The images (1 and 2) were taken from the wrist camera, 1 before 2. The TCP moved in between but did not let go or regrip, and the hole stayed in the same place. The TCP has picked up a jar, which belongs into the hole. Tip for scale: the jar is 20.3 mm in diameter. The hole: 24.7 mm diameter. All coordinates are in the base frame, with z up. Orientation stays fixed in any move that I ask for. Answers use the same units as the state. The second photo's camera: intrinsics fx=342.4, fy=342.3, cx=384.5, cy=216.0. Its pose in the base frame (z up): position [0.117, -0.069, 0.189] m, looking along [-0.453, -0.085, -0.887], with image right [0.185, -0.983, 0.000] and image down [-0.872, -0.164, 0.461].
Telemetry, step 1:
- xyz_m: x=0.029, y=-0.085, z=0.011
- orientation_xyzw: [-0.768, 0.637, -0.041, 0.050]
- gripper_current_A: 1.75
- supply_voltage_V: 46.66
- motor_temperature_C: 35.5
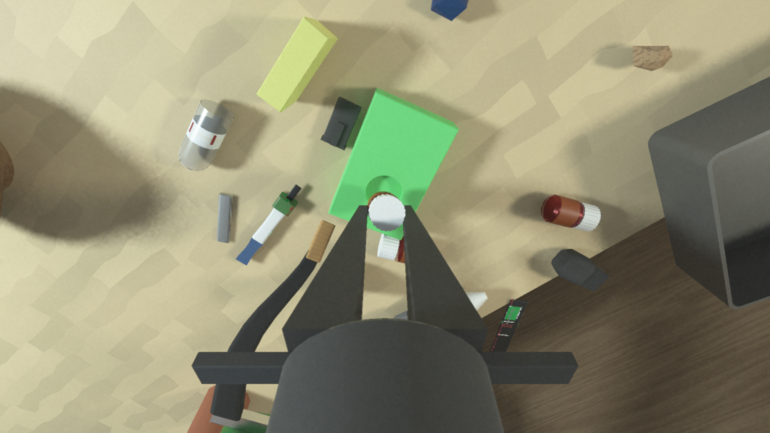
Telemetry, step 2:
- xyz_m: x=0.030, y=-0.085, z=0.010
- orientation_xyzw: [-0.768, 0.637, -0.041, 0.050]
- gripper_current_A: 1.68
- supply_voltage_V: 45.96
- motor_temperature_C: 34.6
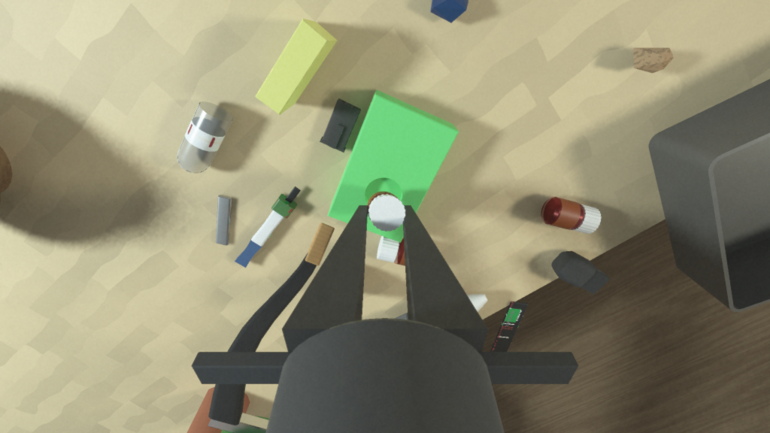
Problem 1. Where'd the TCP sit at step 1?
x=0.029, y=-0.085, z=0.011
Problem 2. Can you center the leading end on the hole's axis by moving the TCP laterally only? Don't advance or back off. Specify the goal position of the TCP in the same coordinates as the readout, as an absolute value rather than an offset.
x=0.033, y=-0.085, z=0.010
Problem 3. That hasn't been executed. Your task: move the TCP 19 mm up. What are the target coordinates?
x=0.030, y=-0.085, z=0.029
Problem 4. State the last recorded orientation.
[-0.768, 0.637, -0.041, 0.050]
